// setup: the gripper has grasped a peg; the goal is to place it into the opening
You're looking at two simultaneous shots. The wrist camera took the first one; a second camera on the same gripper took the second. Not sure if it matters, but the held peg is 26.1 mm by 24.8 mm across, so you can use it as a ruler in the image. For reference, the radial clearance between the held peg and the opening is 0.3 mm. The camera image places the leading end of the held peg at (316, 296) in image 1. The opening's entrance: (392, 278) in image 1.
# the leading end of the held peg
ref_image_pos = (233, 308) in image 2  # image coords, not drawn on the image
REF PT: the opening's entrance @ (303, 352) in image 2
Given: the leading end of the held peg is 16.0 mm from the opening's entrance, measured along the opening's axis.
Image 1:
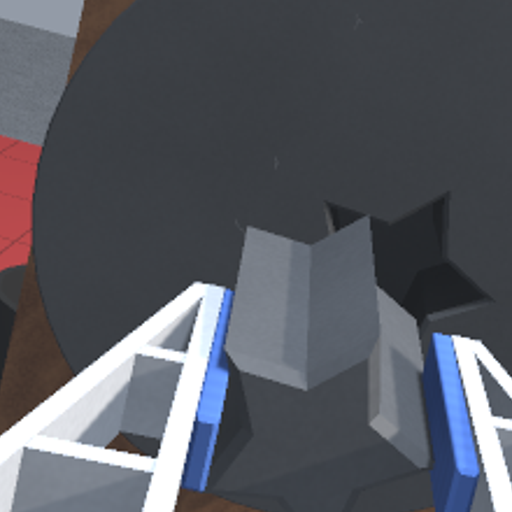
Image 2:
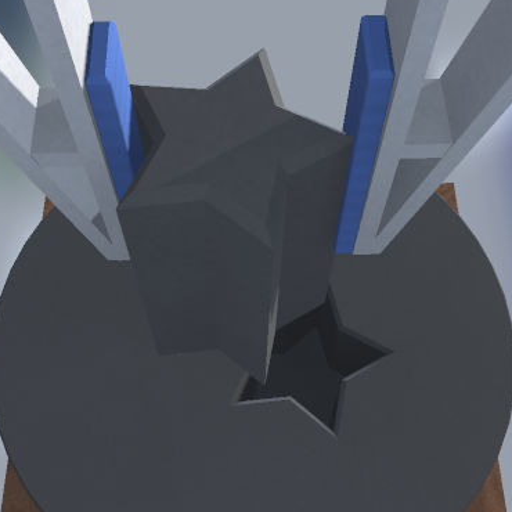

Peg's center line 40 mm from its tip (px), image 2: (227, 142)
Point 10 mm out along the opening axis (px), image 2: (307, 329)
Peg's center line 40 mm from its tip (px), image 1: (313, 441)
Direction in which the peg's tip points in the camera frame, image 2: [0.00, 0.45, 0.89]
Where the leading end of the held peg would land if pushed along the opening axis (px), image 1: (317, 255)
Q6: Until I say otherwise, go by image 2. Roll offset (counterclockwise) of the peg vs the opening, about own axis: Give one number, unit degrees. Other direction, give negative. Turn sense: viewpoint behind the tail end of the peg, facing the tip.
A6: 1.0
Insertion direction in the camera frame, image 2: [0.00, 0.45, 0.89]
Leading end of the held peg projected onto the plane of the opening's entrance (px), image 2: (235, 347)
